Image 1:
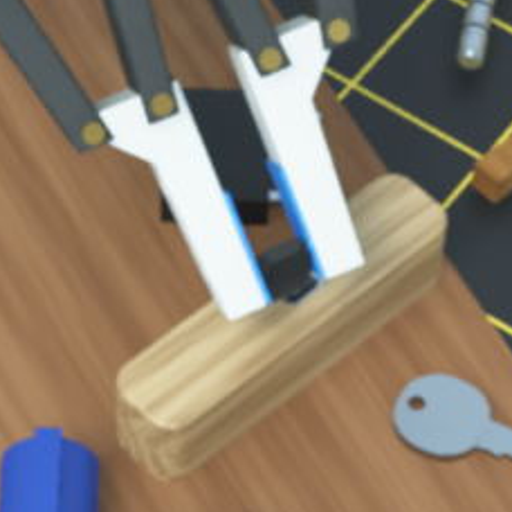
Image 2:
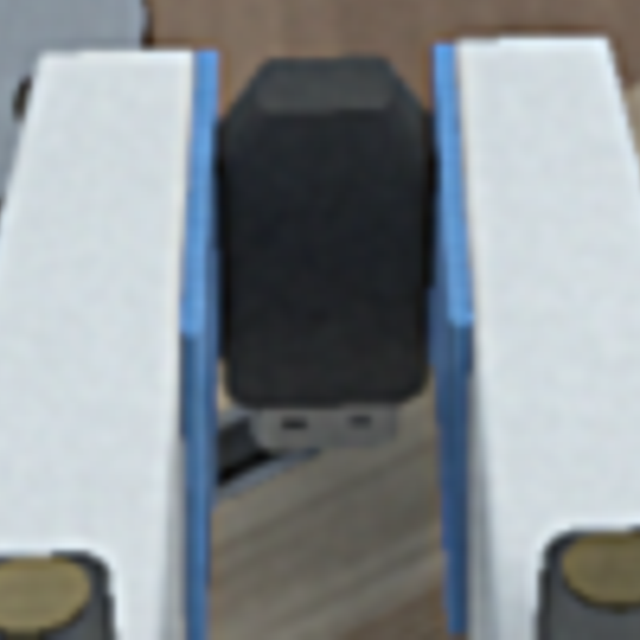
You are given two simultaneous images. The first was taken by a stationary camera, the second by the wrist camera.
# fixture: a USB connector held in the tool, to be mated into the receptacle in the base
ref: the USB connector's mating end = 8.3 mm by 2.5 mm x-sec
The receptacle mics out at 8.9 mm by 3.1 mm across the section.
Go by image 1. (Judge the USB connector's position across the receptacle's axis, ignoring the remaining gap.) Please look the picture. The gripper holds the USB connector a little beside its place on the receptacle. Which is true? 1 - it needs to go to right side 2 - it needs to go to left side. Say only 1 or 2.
1

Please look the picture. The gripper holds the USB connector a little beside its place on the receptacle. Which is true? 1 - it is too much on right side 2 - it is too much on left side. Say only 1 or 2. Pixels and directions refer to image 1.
2

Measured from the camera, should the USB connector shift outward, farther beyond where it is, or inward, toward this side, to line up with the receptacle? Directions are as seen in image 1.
Outward

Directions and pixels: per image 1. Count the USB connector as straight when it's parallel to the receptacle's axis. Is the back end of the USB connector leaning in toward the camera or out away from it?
toward

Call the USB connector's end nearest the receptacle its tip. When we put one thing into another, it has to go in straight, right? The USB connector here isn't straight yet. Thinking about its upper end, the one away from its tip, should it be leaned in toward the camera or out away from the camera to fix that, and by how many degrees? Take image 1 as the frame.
Out away from the camera, 22 degrees.

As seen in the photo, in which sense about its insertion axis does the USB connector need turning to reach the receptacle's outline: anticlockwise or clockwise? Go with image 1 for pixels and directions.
anticlockwise

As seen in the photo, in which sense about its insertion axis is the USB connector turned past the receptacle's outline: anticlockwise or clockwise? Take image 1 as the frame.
clockwise

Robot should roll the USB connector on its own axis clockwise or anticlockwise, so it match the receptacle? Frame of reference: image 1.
anticlockwise
